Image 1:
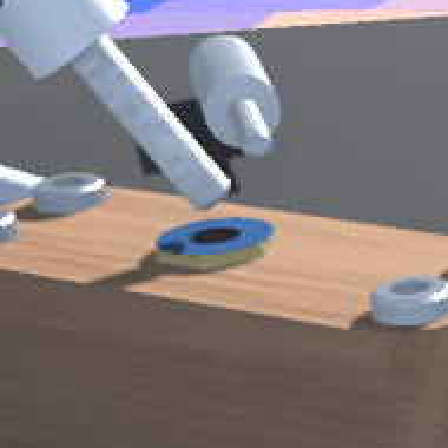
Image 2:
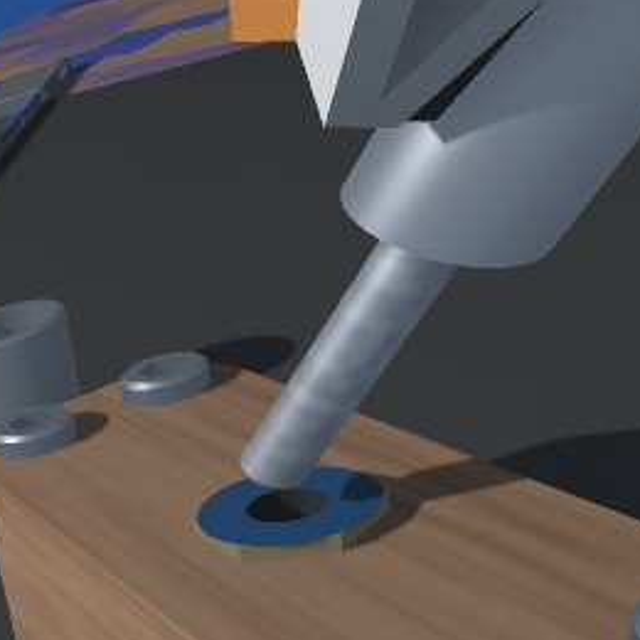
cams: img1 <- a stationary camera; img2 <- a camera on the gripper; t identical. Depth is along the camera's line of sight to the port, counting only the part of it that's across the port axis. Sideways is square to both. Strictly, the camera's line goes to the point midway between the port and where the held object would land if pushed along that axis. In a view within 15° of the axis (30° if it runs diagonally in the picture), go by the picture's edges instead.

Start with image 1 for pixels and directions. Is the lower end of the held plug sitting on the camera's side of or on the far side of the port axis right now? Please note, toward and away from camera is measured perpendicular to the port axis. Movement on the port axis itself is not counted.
Far side
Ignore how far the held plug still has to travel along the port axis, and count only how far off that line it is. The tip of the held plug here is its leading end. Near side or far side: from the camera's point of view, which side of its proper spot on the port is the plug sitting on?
Far side
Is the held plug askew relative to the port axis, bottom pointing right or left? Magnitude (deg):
31 degrees right
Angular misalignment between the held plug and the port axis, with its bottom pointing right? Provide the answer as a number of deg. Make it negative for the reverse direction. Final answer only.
+31
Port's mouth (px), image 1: (214, 236)
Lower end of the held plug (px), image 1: (216, 200)
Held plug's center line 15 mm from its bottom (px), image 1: (105, 69)
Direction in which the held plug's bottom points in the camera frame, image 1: [0.56, 0.73, 0.40]
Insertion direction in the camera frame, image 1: [0.05, 0.92, 0.39]
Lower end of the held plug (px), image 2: (267, 474)
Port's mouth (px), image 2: (286, 505)
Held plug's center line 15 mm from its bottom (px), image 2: (409, 265)
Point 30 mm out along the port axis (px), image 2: (248, 22)
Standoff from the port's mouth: 3.0 mm
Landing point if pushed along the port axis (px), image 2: (271, 513)
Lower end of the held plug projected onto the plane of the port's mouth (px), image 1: (221, 231)
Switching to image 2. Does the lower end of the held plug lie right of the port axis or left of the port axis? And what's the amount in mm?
0.9 mm left
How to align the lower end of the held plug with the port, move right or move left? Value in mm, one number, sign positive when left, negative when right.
-0.9
